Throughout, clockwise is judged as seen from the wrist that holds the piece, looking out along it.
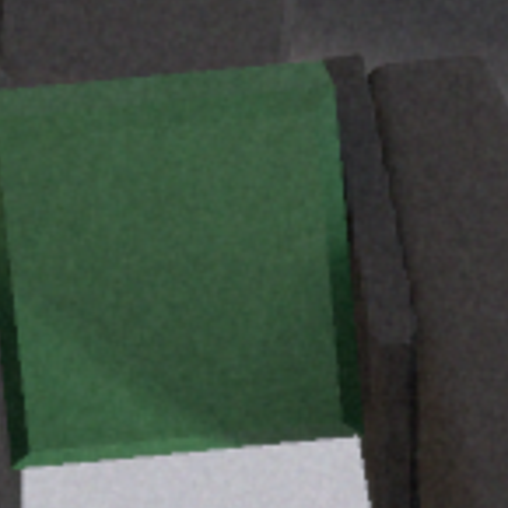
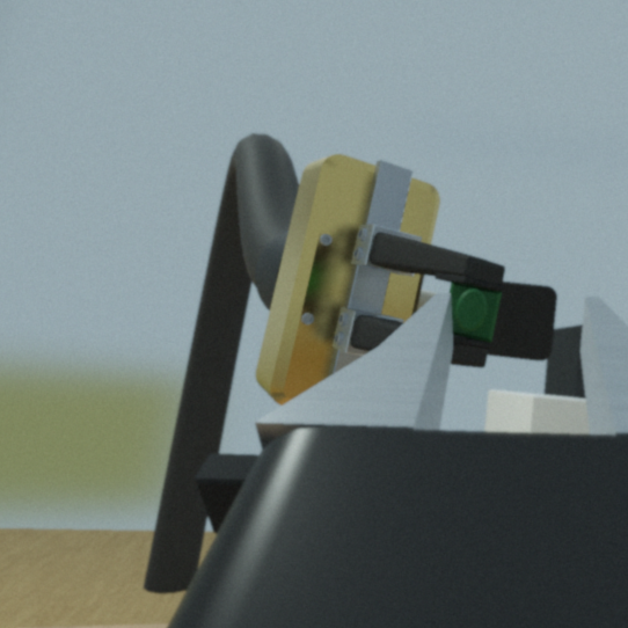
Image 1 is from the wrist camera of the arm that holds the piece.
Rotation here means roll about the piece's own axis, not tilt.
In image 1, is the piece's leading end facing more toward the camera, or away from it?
Away
